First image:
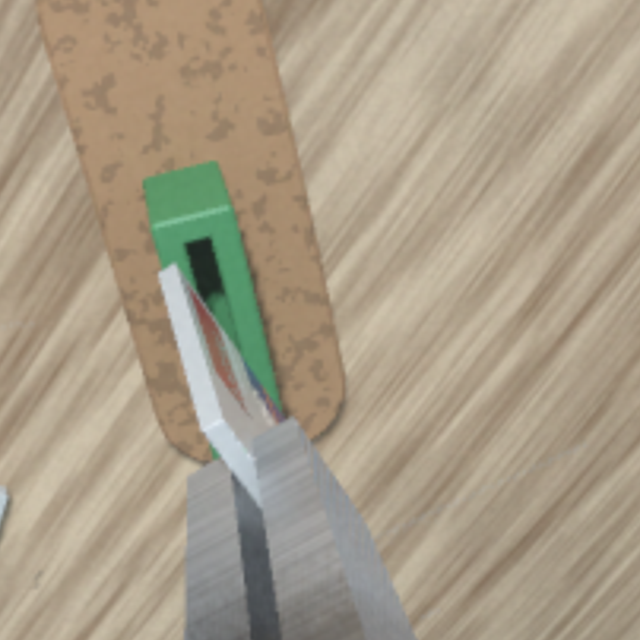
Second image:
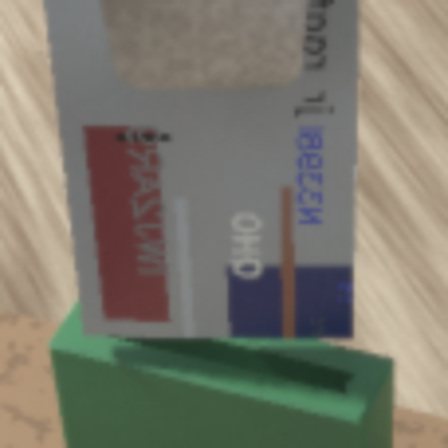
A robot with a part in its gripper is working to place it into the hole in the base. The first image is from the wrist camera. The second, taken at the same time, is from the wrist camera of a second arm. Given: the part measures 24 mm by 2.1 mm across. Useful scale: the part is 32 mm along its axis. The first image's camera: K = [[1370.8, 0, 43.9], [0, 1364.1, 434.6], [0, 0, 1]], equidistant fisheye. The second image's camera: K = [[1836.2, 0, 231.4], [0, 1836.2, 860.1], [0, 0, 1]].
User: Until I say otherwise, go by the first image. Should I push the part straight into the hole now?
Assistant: No. Tilt the part's rear end 2.5 degrees to the left, pivoting on its leading end. Twist it 18.7 degrees clockwise, as seen from its rear end. Then guide it straight in.
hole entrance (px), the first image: (224, 342)
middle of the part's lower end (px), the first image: (226, 350)
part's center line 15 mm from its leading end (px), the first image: (250, 421)
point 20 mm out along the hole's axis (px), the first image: (247, 439)
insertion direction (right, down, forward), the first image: [0.00, -0.53, 0.85]
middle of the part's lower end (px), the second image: (218, 332)
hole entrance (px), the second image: (219, 349)
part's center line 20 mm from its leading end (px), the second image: (208, 127)
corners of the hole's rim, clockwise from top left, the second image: (101, 310), (353, 369), (342, 390), (88, 329)
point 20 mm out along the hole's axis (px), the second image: (205, 154)
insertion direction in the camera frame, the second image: [0.05, 0.56, 0.83]
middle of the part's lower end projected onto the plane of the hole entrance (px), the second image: (219, 349)
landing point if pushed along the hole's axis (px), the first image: (224, 342)
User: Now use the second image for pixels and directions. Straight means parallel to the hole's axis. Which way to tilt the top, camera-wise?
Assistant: Toward the camera.
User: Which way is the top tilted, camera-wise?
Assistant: Away from the camera.
